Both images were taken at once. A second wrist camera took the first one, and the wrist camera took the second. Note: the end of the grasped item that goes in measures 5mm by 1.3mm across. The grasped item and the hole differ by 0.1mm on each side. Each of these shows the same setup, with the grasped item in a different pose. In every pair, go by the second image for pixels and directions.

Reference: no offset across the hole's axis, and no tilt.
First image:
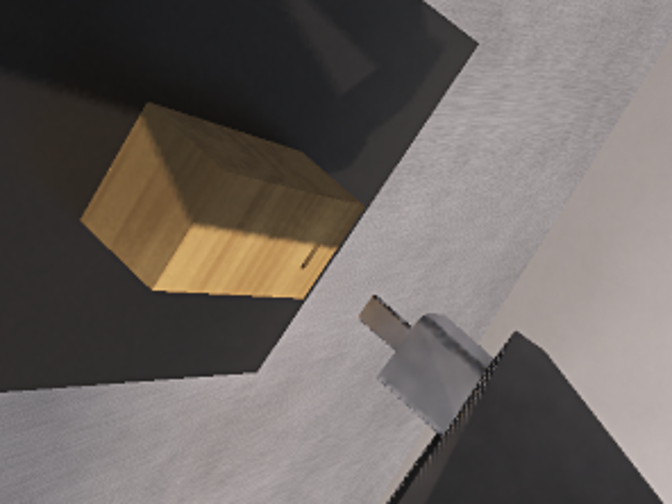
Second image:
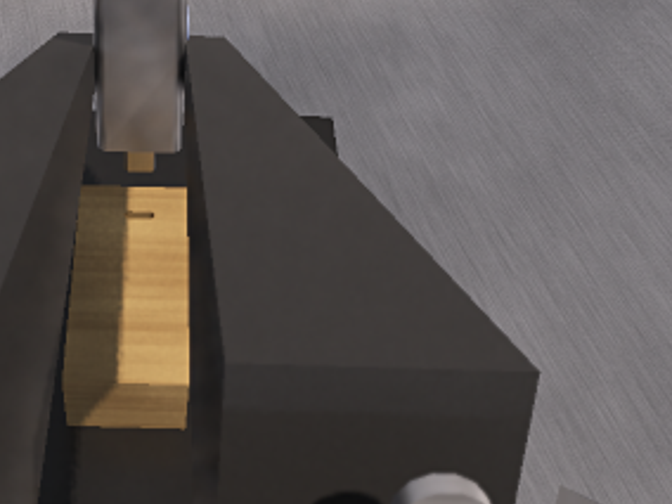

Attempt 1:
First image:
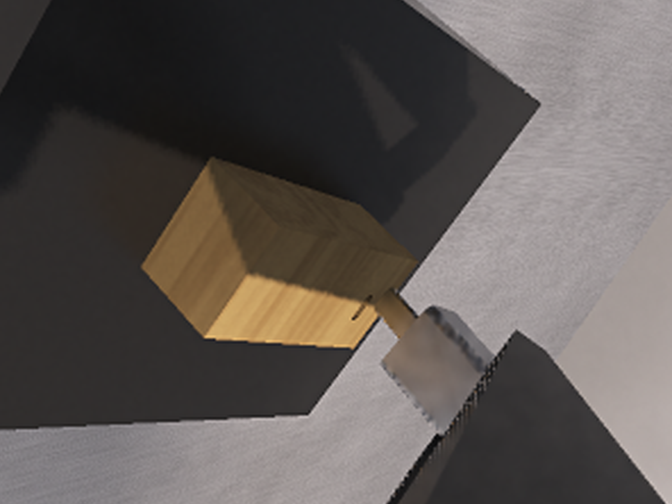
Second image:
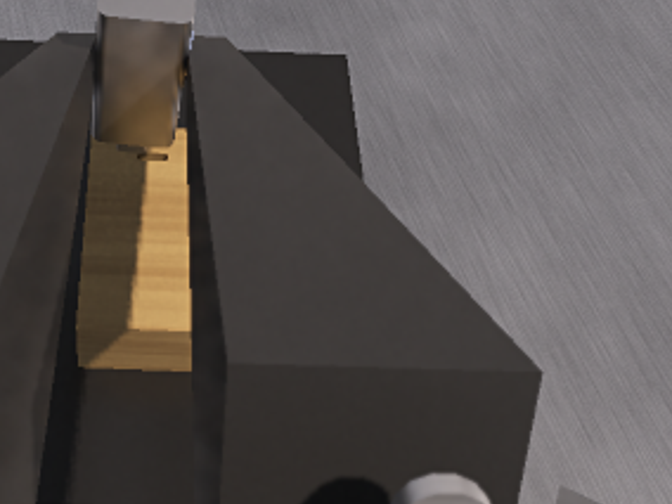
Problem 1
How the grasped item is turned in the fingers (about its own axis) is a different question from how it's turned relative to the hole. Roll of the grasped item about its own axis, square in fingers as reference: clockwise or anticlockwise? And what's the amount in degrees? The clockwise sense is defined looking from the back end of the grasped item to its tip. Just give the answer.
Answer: clockwise, 3 deg

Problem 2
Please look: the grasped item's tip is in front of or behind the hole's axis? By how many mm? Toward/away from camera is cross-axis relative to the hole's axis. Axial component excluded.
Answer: 0.0 mm

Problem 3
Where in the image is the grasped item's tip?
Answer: [131, 149]
